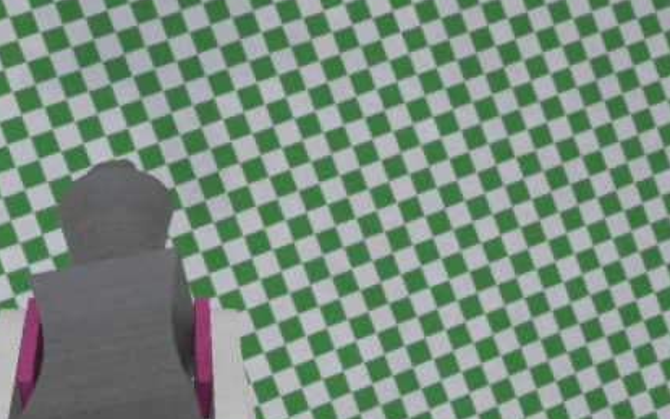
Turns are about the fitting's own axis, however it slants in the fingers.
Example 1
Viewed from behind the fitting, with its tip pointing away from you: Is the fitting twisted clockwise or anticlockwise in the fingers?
anticlockwise
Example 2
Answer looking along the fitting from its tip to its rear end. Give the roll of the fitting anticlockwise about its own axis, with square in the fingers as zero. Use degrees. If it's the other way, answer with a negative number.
-11
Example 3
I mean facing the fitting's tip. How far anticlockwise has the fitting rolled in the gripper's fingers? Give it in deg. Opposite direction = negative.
-11
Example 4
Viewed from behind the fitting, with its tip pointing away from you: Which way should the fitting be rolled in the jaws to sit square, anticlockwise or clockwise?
clockwise
